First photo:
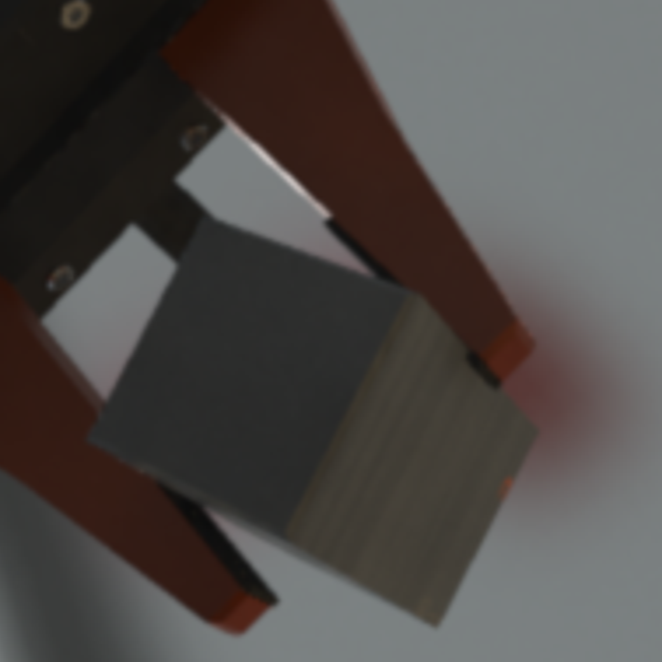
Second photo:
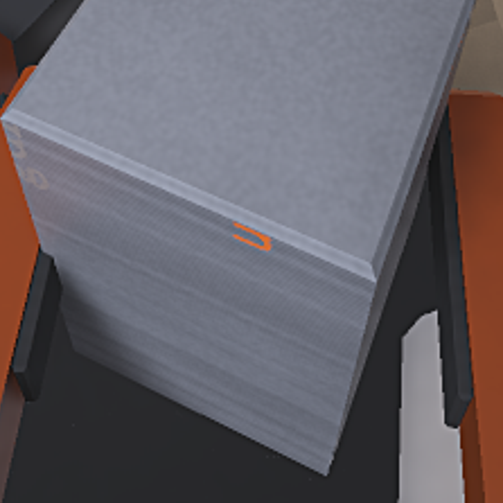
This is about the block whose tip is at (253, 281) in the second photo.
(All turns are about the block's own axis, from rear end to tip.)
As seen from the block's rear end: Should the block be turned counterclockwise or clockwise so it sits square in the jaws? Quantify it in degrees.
counterclockwise, 20°
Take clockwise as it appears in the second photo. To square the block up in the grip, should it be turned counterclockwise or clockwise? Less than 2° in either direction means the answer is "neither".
counterclockwise
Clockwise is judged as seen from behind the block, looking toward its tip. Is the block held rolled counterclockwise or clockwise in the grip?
clockwise
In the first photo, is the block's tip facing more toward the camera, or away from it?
toward
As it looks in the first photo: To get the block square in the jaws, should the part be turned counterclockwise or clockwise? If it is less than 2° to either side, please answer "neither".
clockwise
